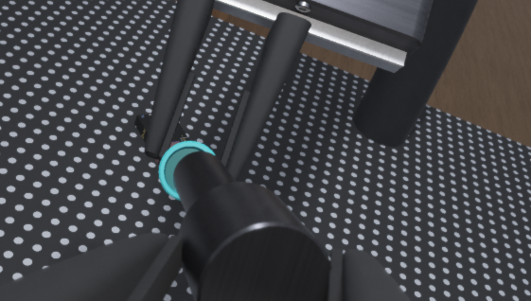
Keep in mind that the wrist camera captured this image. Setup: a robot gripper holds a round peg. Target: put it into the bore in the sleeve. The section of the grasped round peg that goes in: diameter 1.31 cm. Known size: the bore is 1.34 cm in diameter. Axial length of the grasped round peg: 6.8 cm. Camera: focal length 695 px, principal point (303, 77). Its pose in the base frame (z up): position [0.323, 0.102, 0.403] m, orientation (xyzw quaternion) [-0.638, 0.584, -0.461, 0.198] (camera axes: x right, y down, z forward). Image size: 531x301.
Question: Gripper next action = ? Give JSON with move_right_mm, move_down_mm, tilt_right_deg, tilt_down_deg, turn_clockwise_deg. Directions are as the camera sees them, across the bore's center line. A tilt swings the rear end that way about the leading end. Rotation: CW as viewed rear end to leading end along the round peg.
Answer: {"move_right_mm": -2.4, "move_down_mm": -1.4, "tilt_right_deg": -8, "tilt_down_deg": -15, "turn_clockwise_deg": 0}
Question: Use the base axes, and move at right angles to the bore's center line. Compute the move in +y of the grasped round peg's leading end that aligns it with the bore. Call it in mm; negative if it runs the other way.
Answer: 2.6
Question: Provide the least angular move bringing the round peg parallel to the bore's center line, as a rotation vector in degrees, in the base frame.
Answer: [-6, 13, -10]
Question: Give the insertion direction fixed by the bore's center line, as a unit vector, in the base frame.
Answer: [0.74, -0.16, -0.66]
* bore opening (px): (189, 171)
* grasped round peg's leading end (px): (199, 176)
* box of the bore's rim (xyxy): [163, 146, 214, 196]
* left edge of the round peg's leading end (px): (173, 177)
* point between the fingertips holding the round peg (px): (255, 257)
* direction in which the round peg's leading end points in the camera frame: [-0.30, -0.13, 0.94]
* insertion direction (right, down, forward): [-0.17, 0.14, 0.98]
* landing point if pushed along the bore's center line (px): (198, 176)
